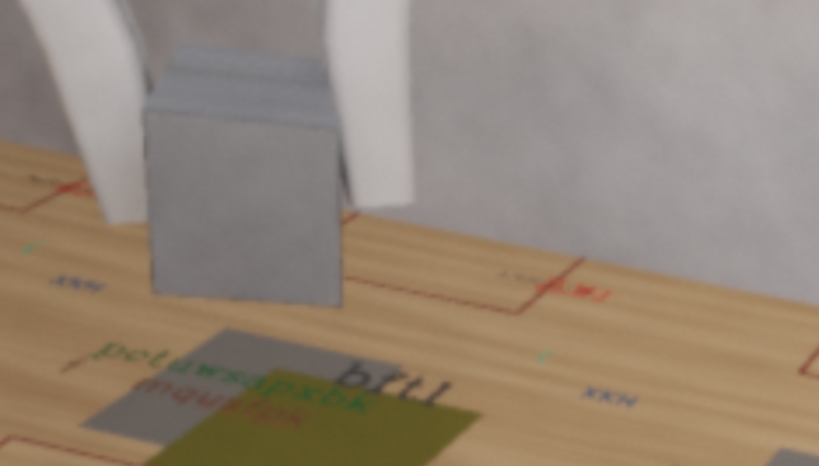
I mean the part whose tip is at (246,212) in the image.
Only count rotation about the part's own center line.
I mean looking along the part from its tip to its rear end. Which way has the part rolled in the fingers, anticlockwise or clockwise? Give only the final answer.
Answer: Clockwise

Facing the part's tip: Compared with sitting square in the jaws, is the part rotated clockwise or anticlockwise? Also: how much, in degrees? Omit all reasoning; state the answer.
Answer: Clockwise, 9°

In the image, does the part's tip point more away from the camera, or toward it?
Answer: Toward

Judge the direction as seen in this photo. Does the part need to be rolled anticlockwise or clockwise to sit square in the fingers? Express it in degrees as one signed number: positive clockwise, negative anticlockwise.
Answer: -9
